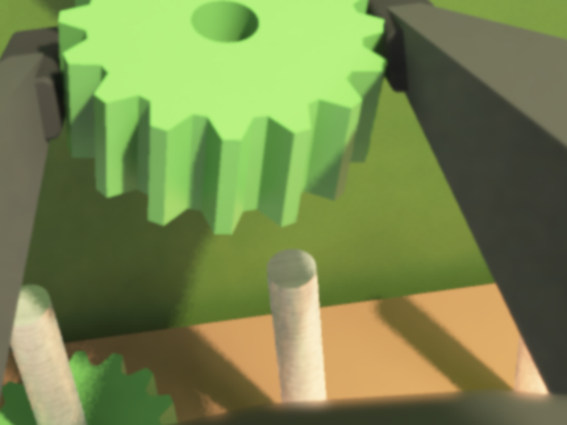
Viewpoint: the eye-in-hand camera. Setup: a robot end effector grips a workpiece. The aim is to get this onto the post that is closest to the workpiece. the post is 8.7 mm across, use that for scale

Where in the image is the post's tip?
x=291, y=268
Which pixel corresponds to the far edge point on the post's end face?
x=288, y=249
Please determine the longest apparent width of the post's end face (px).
49 px
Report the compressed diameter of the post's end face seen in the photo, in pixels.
39 px
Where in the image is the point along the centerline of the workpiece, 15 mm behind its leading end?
x=224, y=29
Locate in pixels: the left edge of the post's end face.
x=266, y=271
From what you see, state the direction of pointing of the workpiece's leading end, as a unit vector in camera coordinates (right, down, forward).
[-0.07, 0.82, 0.57]
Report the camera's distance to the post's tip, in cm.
17.9 cm
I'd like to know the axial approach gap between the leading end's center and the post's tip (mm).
45.9 mm
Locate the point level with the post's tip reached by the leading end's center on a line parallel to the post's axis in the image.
x=246, y=320
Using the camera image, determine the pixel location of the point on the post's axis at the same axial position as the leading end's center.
x=271, y=62
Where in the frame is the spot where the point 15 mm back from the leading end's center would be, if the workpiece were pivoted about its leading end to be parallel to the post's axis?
x=206, y=26
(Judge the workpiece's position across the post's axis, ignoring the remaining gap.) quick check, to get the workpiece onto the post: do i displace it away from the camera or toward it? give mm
away from the camera, 9.9 mm
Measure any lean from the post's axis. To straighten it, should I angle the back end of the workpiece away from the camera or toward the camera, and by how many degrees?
Away from the camera, 4 degrees
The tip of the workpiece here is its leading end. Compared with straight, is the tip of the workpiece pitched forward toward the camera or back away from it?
The tip is pitched back away from the camera.
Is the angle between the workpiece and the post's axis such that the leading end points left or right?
left
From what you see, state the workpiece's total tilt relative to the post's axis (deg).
10°
